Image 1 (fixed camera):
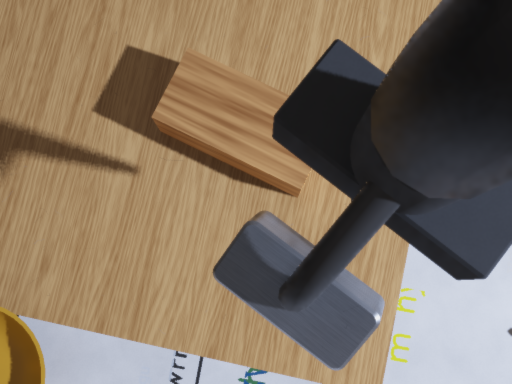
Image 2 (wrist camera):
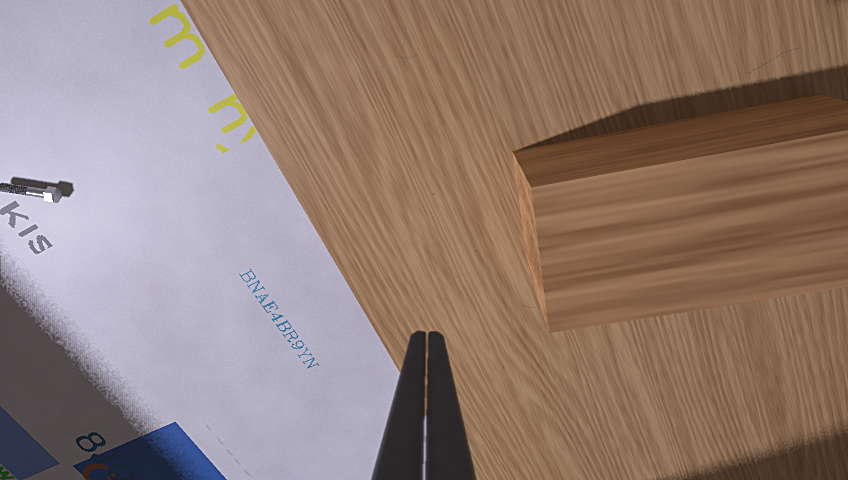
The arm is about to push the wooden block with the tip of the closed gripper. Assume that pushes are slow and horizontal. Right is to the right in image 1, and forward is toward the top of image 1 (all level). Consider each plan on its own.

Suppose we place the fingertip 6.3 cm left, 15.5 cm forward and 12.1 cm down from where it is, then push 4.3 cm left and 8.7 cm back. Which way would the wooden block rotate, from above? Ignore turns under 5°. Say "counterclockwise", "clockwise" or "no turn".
counterclockwise

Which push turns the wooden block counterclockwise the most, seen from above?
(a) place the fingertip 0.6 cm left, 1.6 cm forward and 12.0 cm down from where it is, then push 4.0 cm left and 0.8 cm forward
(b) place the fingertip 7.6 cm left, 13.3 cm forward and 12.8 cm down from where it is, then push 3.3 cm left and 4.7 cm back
(b)

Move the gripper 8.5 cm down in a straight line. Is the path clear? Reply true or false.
true

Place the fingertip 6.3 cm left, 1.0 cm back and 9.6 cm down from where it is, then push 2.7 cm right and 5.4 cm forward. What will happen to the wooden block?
It slides, and turns counterclockwise by about 15° (seen from above).

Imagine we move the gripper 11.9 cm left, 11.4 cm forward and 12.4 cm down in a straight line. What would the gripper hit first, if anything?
The wooden block

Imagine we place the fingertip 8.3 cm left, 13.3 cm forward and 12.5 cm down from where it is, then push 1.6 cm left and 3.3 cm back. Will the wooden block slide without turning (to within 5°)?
No
